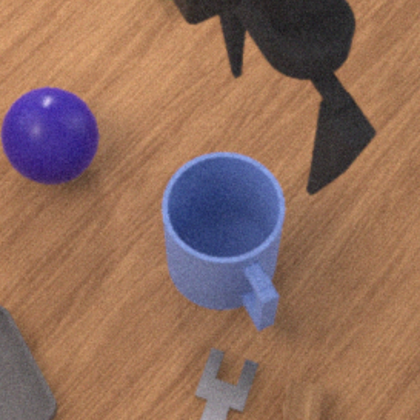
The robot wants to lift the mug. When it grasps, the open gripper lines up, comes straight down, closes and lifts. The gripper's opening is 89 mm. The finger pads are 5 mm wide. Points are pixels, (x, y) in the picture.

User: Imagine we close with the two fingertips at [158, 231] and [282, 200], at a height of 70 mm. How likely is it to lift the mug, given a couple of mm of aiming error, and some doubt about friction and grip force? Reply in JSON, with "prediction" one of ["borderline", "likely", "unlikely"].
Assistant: {"prediction": "likely"}
